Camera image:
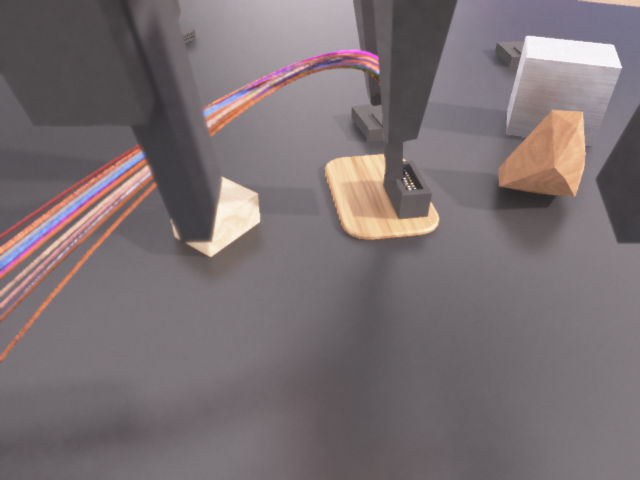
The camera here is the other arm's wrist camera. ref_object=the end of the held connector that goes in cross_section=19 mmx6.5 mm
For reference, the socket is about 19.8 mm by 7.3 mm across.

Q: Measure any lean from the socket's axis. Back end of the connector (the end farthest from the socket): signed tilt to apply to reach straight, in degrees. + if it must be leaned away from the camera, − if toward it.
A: 7°

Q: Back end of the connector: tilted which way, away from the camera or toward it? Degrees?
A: Toward the camera, 7°

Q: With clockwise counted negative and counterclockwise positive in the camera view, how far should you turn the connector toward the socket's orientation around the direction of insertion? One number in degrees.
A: +11°

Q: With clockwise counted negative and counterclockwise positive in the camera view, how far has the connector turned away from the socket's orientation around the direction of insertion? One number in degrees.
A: -11°

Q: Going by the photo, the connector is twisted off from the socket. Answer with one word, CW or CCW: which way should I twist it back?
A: CCW

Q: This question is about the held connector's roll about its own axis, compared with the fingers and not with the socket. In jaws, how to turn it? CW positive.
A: -11°

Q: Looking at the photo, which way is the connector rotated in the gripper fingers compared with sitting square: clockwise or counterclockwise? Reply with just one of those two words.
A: clockwise

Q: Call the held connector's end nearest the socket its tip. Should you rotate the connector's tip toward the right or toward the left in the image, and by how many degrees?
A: Toward the left, 6°

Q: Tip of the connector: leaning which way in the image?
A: Right

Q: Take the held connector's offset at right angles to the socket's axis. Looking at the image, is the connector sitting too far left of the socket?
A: Yes

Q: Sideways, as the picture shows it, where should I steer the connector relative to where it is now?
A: Further right

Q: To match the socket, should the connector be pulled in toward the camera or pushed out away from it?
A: Pushed out

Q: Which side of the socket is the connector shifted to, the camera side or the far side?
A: The camera side, 3 mm.
